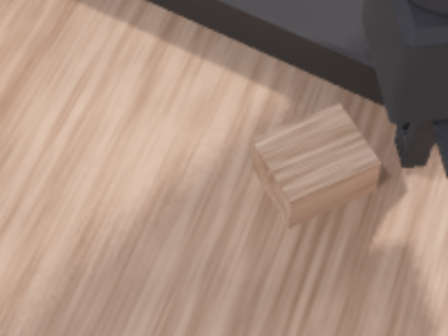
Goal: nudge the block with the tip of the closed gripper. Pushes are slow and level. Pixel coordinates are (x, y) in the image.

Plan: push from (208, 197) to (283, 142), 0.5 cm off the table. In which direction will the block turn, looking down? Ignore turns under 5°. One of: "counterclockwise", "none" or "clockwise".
clockwise
